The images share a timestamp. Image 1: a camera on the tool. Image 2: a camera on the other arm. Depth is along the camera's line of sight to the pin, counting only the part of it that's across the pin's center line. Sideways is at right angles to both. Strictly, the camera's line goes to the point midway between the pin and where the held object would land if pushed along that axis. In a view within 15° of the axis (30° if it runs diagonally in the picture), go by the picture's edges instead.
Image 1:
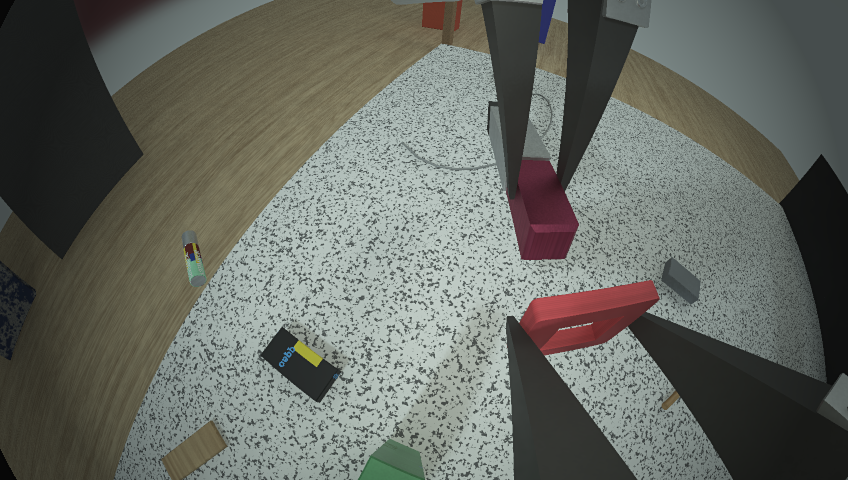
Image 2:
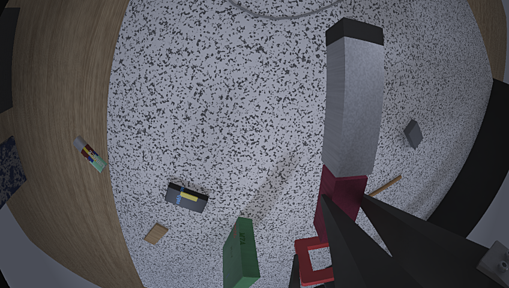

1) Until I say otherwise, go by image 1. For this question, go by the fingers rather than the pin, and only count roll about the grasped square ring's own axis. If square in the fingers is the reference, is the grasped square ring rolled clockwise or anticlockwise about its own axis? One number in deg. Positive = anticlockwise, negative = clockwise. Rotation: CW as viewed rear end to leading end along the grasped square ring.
2
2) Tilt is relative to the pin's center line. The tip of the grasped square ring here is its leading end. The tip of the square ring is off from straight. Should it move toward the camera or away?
away
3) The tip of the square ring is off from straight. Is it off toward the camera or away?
toward
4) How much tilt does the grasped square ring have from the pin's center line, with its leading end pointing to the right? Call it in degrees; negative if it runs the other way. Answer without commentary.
-1
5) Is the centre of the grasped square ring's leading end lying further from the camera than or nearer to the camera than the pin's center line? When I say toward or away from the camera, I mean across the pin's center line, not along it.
Further
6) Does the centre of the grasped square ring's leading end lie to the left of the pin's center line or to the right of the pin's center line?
Right
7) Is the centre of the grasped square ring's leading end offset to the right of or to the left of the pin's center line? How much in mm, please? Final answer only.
Right, 2 mm
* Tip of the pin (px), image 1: [550, 246]
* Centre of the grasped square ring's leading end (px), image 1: [575, 317]
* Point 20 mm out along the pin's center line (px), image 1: [562, 289]
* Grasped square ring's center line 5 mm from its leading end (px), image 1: [578, 330]
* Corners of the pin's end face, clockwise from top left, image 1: [535, 232], [574, 232], [563, 259], [527, 260]
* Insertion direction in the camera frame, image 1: [0.03, -0.72, 0.69]
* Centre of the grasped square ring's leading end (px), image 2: [324, 255]
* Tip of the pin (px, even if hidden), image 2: [329, 232]
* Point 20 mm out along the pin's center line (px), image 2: [324, 251]
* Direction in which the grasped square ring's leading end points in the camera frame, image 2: [-0.08, -0.91, -0.40]
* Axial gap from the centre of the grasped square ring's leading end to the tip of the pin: 30 mm
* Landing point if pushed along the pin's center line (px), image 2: [333, 229]
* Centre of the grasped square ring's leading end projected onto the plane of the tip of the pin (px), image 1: [556, 251]
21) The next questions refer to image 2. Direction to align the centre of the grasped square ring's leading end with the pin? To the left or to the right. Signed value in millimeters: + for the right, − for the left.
-1
